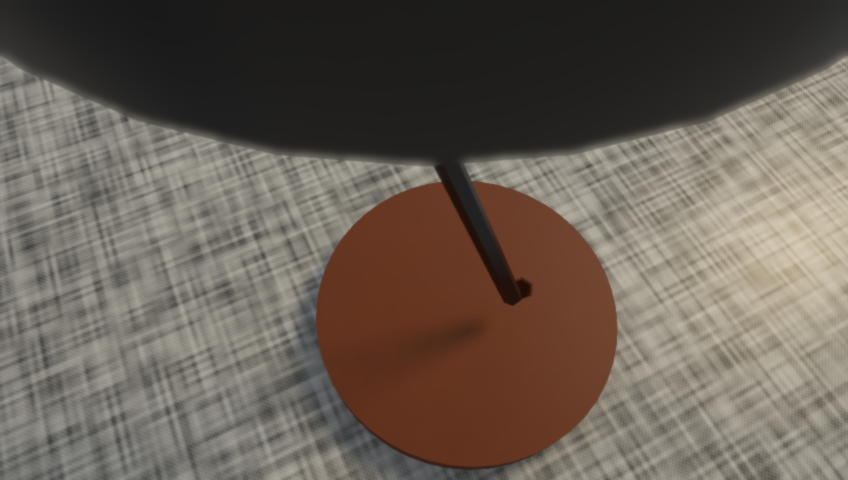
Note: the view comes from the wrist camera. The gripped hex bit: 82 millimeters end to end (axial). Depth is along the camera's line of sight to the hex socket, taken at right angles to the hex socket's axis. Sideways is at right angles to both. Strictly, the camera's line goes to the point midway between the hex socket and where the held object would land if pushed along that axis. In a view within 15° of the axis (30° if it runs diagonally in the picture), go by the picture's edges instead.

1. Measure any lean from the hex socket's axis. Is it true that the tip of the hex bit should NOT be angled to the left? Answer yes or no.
no
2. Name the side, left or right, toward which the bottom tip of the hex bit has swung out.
right
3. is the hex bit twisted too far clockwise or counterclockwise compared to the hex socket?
counterclockwise
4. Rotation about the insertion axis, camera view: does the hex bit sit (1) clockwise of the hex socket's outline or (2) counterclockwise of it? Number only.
2
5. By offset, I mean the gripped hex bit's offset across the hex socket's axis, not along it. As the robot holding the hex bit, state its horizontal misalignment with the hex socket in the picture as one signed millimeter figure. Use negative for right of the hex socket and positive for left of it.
+1.3 mm
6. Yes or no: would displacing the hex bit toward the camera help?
No
